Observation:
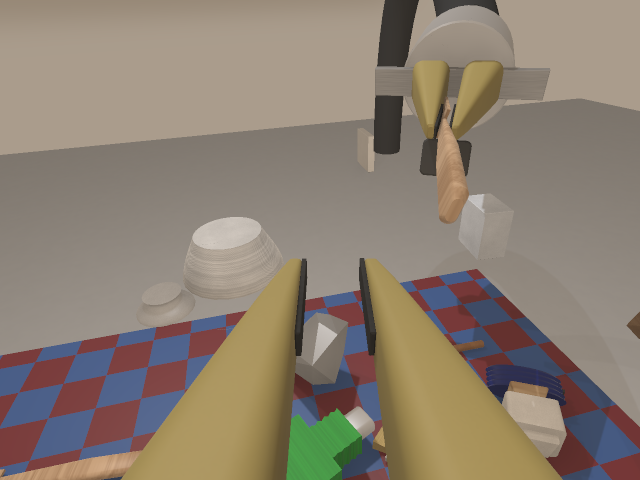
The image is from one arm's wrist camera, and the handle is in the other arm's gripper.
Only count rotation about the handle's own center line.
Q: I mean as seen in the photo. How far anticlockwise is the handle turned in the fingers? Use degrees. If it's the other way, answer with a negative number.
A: -17.0

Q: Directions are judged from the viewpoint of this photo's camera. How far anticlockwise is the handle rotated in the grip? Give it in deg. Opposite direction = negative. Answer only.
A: -17.0

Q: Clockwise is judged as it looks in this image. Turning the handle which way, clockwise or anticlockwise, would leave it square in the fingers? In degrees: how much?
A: 17.0 degrees anticlockwise

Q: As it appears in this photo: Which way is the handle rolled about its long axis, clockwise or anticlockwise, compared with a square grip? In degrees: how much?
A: 17.0 degrees clockwise
